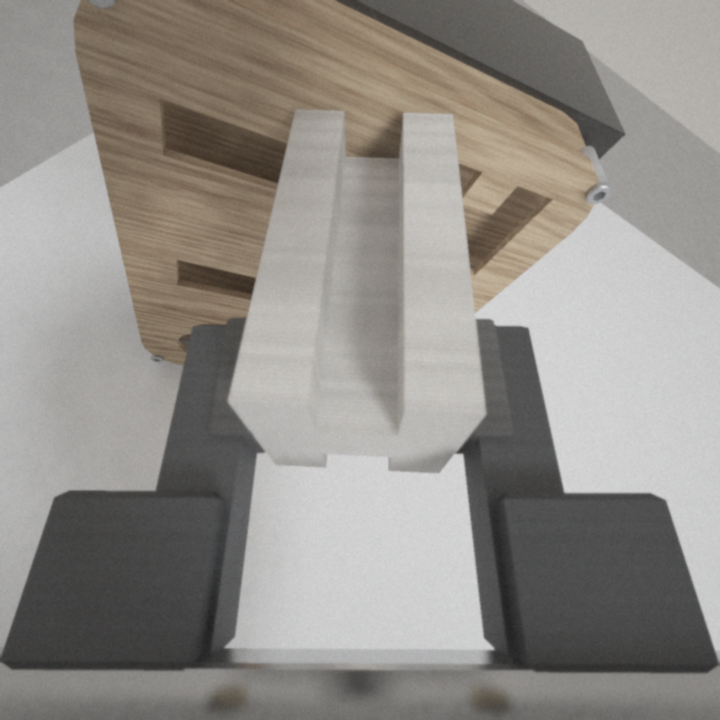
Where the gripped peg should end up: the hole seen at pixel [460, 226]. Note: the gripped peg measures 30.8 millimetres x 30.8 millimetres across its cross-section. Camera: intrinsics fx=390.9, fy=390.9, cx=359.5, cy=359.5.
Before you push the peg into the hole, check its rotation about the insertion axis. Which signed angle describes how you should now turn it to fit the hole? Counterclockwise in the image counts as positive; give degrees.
-21.4°
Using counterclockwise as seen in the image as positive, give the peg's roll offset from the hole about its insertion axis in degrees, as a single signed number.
21.4
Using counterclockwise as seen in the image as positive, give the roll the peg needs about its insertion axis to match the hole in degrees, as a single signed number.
-21.4
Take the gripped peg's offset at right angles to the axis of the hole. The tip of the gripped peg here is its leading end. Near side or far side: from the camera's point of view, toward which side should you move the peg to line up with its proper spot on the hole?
Far side
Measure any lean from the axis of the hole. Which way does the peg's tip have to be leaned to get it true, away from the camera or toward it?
Toward
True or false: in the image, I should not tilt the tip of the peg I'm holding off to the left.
False
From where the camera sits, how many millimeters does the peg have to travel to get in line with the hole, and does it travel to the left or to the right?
20.8 mm, to the right
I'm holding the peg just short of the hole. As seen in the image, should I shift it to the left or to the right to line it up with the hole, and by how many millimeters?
To the right, 20.8 mm
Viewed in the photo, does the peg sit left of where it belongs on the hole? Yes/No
Yes
